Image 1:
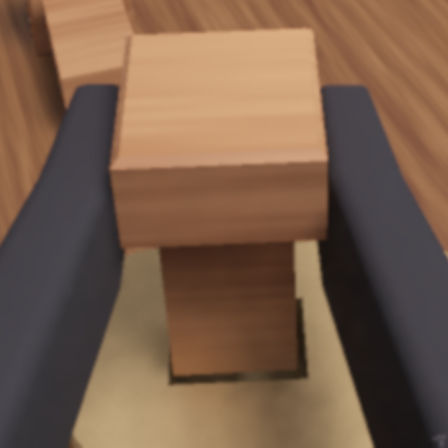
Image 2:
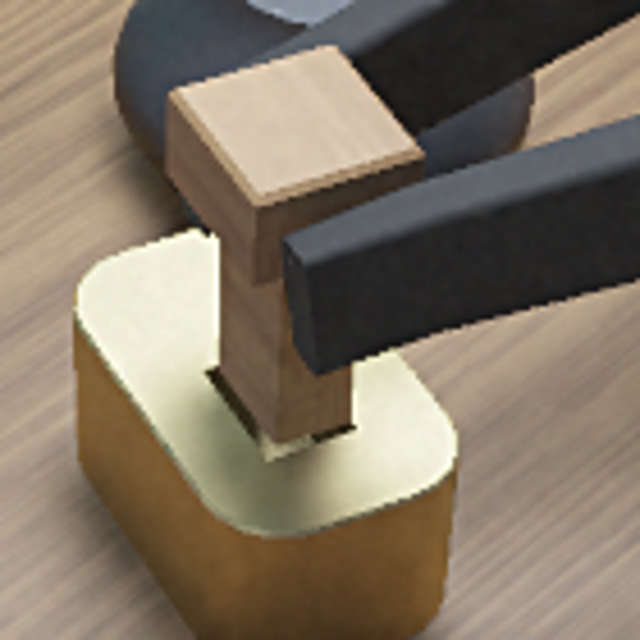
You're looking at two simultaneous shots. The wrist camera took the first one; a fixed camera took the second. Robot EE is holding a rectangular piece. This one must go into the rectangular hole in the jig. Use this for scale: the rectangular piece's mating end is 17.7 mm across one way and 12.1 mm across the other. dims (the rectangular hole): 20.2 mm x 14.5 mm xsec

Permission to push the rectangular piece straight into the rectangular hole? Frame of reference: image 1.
Yes. It's lined up and straight, so push it straight in.
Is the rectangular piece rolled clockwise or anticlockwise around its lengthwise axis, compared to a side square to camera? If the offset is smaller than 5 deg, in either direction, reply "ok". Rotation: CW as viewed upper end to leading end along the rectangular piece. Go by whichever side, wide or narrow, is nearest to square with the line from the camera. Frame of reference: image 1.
ok
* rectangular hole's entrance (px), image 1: [237, 339]
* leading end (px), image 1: [234, 337]
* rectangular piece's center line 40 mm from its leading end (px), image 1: [221, 135]
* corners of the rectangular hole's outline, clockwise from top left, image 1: [171, 303], [302, 297], [308, 378], [167, 385]
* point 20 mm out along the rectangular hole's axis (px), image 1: [232, 247]
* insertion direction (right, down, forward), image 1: [0.02, 0.83, 0.56]
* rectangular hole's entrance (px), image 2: [279, 400]
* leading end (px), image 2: [284, 394]
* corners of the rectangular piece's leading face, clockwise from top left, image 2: [217, 367], [292, 343], [351, 421], [275, 447]
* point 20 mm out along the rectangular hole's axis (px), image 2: [284, 291]
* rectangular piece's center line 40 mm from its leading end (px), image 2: [293, 167]
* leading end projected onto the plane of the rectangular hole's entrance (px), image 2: [283, 400]
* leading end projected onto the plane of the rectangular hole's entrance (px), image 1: [235, 342]
